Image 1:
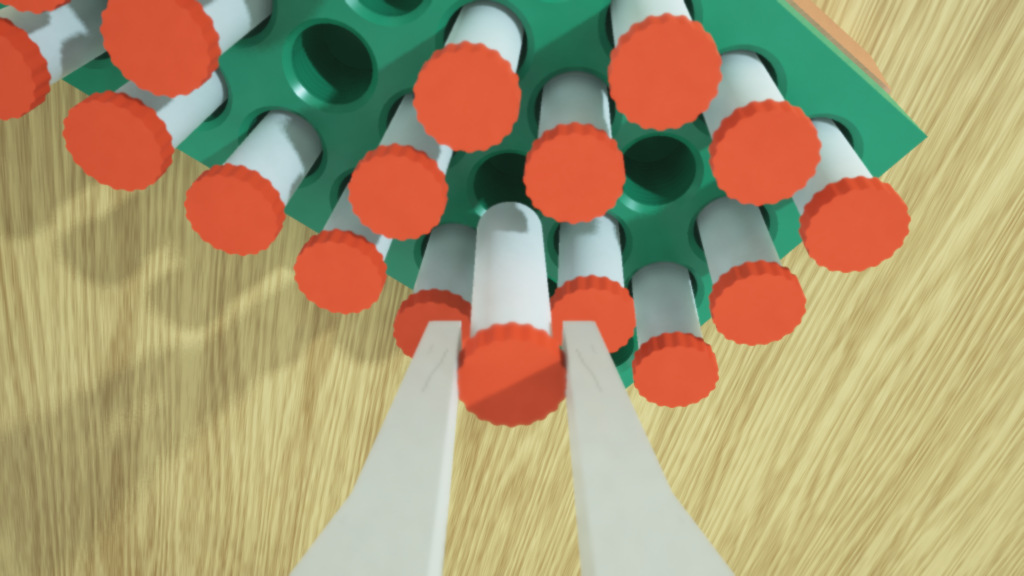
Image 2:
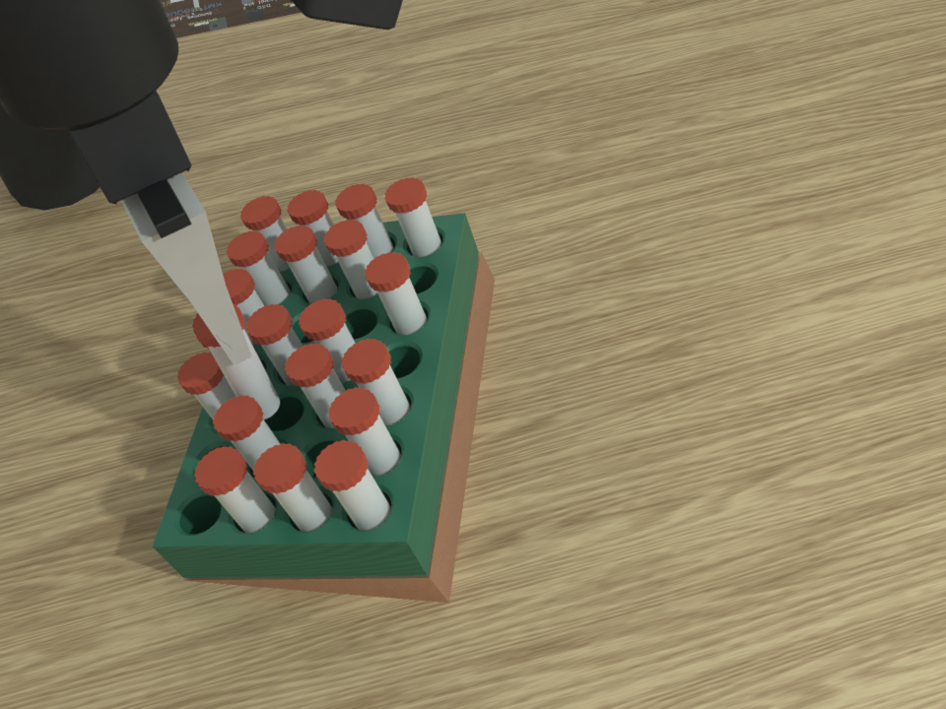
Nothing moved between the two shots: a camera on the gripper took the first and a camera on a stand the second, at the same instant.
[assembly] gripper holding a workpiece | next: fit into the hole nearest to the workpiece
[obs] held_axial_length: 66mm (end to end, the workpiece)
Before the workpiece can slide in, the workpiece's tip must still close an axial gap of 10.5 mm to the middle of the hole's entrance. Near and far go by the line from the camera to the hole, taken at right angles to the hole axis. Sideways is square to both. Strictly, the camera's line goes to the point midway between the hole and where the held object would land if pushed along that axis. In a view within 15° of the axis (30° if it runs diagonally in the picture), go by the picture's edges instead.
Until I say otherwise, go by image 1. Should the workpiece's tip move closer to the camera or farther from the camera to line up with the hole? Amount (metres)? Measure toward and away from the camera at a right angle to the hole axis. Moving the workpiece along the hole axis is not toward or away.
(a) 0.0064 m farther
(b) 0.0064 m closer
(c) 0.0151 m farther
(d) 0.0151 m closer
b
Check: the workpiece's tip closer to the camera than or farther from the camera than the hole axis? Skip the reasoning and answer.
farther
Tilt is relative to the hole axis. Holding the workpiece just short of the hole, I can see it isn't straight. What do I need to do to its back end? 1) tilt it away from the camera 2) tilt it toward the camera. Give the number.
1
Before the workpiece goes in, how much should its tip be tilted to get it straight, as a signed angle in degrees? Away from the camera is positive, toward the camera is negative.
-5°
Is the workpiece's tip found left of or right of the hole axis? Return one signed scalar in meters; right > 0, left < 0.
0.0014
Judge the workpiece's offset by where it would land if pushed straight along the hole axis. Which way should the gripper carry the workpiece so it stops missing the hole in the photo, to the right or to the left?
It should carry it to the left.
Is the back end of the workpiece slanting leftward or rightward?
It slants rightward.
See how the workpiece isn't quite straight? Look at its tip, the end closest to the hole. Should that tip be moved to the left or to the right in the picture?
Right
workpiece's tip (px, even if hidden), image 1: [509, 229]
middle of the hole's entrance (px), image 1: [510, 190]
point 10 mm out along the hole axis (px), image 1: [507, 208]
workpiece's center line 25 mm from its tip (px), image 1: [510, 276]
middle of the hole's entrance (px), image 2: [282, 411]
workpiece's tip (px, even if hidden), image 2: [262, 406]
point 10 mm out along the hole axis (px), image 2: [274, 399]
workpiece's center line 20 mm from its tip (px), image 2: [250, 382]
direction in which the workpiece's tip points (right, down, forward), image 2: [0.15, 0.62, 0.77]
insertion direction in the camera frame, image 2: [0.25, 0.64, 0.73]
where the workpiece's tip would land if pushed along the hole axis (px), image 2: [271, 419]
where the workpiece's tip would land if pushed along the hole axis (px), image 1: [512, 210]
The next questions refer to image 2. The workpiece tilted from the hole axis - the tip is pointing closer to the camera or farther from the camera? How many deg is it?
5 deg farther
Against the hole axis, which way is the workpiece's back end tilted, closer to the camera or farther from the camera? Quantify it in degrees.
5 deg closer
